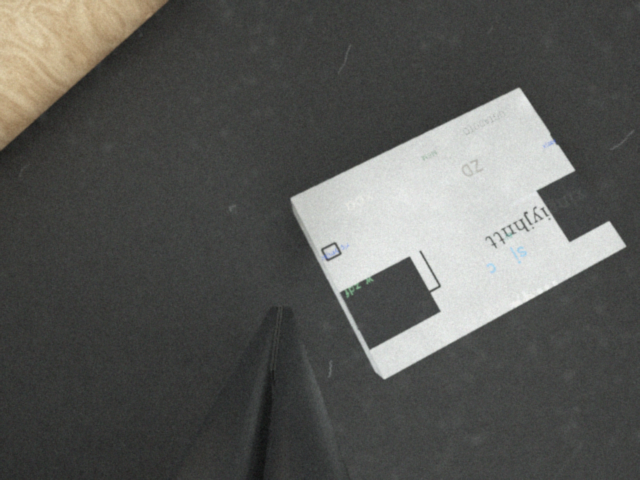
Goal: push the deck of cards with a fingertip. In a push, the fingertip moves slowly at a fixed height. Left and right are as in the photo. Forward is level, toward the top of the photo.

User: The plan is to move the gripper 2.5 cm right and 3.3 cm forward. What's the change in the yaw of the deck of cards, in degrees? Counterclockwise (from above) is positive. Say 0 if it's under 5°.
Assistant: -17

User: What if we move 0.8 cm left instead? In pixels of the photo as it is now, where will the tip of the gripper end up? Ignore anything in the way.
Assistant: (256, 318)

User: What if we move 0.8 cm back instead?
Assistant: (281, 344)

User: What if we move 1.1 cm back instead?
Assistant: (281, 354)
